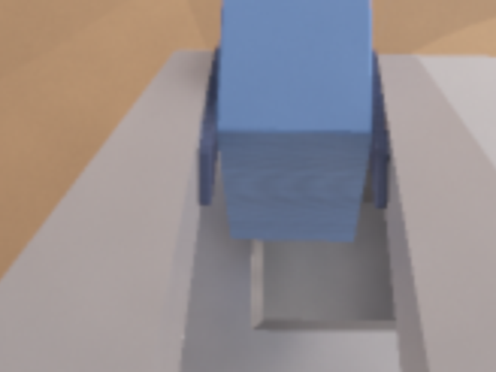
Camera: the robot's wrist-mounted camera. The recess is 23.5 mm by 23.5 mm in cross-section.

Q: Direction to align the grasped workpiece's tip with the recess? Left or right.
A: Right
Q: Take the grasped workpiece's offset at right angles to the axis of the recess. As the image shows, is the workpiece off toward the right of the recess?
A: No
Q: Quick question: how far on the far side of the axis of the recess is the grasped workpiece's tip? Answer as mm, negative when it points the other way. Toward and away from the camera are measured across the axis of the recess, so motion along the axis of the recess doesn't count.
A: +2.3
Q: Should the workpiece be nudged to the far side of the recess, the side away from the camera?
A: No
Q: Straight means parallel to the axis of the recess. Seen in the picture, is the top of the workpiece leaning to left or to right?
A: left
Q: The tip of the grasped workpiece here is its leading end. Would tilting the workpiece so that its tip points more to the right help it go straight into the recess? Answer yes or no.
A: no
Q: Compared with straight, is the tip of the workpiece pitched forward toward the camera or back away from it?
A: The tip is pitched back away from the camera.
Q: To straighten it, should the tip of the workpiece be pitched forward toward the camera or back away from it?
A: The tip should be pitched forward toward the camera.
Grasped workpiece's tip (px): (293, 179)
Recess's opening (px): (347, 230)
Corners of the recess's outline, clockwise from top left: (264, 147), (424, 150), (435, 318), (264, 316)
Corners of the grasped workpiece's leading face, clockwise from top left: (236, 120), (352, 122), (353, 242), (231, 239)
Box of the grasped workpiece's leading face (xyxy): [231, 120, 353, 242]
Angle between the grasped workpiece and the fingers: 45°
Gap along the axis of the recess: 5.6 mm
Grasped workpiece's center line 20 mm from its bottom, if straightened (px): (306, 132)
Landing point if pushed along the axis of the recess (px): (290, 191)
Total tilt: 5°
